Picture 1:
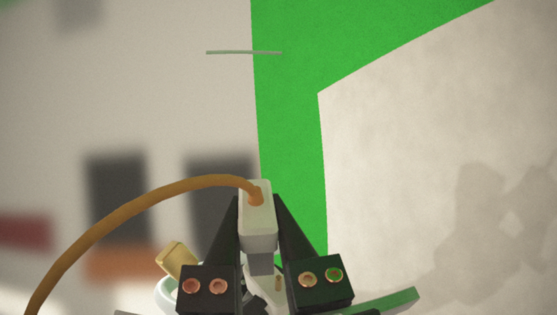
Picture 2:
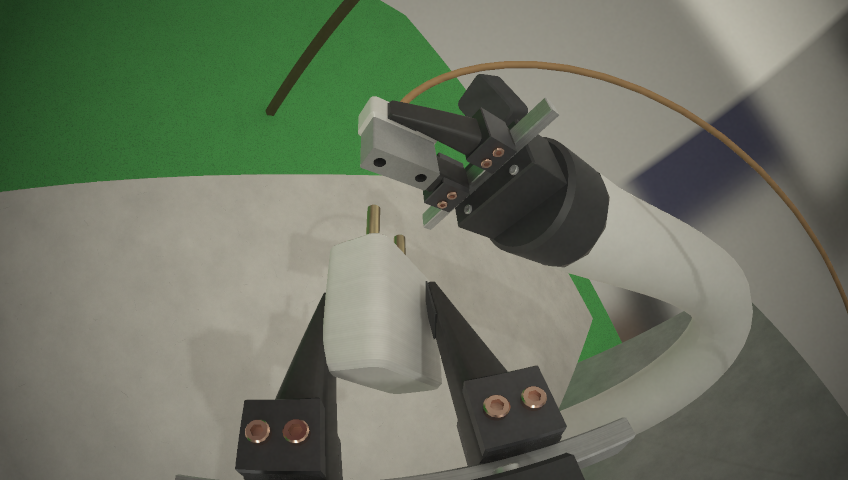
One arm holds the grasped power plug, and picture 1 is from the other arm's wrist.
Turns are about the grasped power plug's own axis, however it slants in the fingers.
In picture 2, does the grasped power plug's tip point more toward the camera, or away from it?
away
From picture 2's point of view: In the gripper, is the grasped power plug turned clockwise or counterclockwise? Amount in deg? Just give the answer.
counterclockwise, 27 degrees
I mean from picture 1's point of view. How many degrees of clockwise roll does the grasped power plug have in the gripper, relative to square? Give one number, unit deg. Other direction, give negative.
27
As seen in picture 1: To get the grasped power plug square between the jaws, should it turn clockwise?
no
